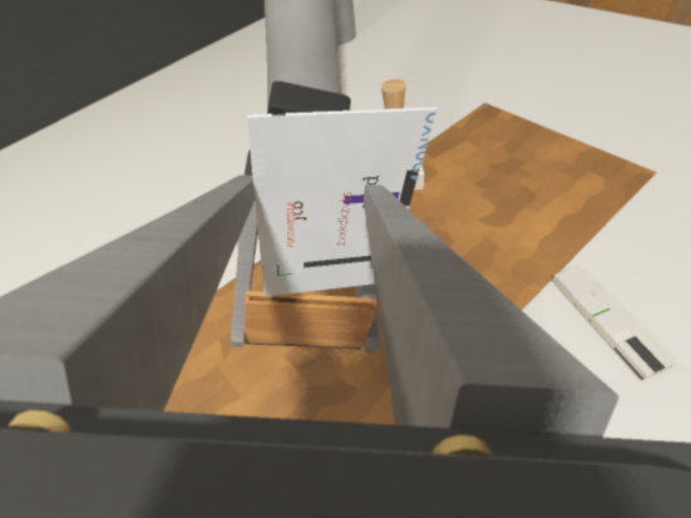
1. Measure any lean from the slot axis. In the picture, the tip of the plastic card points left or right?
right
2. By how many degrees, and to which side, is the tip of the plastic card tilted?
5° to the right
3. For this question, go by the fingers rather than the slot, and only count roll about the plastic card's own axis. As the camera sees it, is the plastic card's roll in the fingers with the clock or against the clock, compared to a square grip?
against the clock
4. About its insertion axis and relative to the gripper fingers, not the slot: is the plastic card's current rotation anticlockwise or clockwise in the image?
anticlockwise
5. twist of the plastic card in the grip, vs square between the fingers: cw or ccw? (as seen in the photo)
ccw
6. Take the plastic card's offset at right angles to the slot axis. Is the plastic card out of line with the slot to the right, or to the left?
right
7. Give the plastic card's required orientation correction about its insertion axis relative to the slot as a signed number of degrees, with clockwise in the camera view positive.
9°
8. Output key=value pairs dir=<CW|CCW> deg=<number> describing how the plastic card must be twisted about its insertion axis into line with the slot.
dir=CW deg=9
